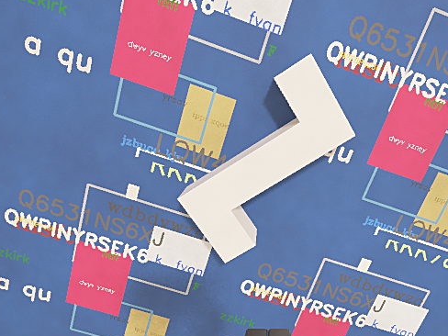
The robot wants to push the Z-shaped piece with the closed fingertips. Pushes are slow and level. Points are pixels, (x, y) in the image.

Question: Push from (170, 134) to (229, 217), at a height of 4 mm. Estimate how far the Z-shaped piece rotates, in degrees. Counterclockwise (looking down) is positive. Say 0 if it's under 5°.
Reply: 30
